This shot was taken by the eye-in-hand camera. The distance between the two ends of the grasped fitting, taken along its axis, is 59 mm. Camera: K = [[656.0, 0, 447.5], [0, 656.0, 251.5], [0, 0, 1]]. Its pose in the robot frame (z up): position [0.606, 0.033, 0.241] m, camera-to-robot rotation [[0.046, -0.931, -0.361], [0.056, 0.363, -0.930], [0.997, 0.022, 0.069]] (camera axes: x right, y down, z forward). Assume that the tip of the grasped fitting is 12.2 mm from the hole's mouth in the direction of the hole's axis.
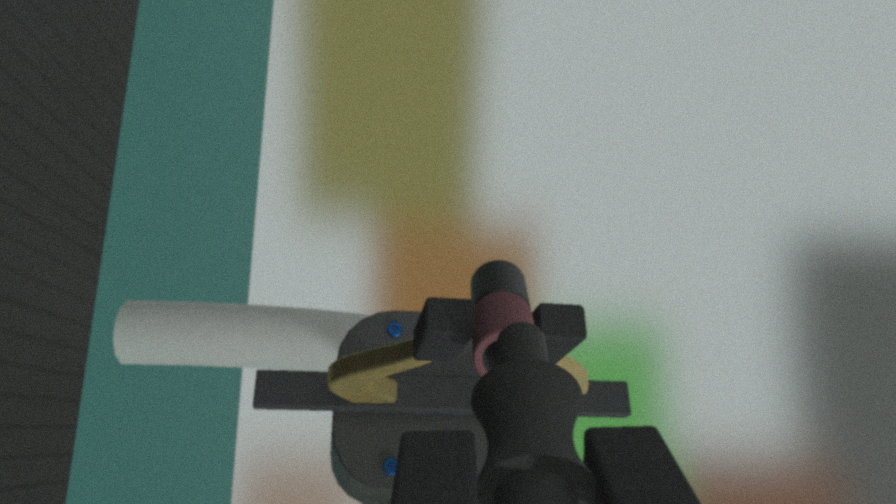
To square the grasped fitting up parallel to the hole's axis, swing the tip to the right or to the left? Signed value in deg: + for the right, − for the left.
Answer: -2
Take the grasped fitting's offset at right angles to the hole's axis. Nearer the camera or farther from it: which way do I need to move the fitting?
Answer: Farther from it.
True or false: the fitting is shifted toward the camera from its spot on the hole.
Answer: True
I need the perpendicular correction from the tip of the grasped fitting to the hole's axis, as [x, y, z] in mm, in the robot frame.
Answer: [-12.1, -0.8, -0.7]
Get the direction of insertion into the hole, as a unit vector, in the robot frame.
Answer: [0.06, -1.00, 0.07]
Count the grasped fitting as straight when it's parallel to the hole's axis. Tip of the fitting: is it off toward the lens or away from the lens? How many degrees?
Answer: Toward the lens, 7°
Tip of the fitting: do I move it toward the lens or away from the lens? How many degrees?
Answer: Away from the lens, 7°
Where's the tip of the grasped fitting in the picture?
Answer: (520, 339)
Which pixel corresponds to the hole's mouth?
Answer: (506, 358)
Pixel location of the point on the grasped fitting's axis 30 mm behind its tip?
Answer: (534, 485)
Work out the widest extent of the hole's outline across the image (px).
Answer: 48 px
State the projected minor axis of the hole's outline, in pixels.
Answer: 40 px
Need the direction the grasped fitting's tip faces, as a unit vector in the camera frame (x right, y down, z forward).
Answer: [0.03, -0.53, 0.84]
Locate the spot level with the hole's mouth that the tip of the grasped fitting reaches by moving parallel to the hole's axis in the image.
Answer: (515, 305)
